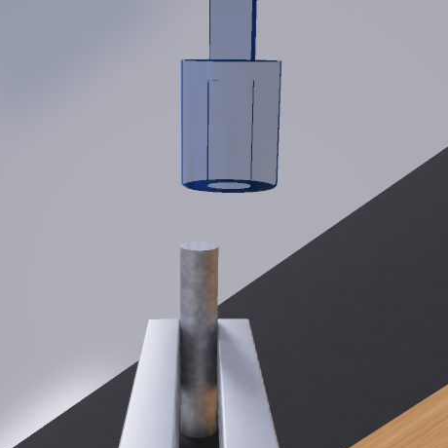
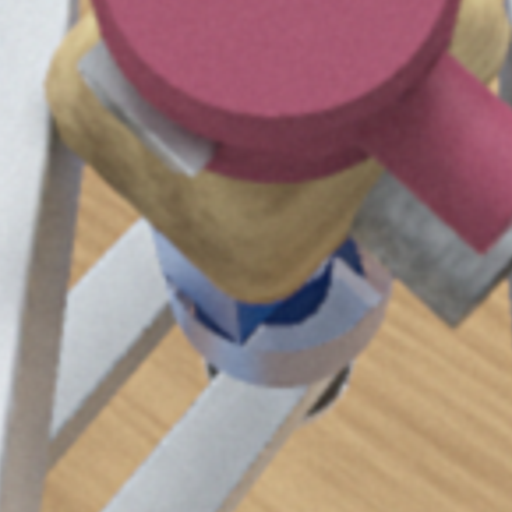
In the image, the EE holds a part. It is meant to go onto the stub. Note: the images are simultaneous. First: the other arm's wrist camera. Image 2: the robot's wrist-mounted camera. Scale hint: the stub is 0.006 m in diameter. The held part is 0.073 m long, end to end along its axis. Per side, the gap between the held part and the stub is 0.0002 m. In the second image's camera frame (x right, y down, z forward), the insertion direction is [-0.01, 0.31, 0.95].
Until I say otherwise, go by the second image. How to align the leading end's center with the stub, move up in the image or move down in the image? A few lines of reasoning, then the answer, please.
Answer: Leading end at [280, 275], stub at [276, 207]
Gap along the axis ≈ 10.1 mm
Pushed straight on, it lands at [280, 299]
Its miss has a component of 92.2 px down in the image
Scale that way ≈ 15.03 px/mm
Offset = 92.2 / 15.03 = 6.1 mm
Final answer: up
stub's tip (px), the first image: [199, 246]
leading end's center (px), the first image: [229, 185]
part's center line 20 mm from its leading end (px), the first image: [231, 39]
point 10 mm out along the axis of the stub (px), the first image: [199, 181]
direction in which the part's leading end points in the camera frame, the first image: [-0.01, 0.96, 0.29]
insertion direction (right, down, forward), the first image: [-0.01, 0.96, 0.29]
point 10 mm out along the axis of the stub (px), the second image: [276, 178]
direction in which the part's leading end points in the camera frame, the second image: [-0.01, 0.31, 0.95]
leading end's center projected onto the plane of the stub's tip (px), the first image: [227, 253]
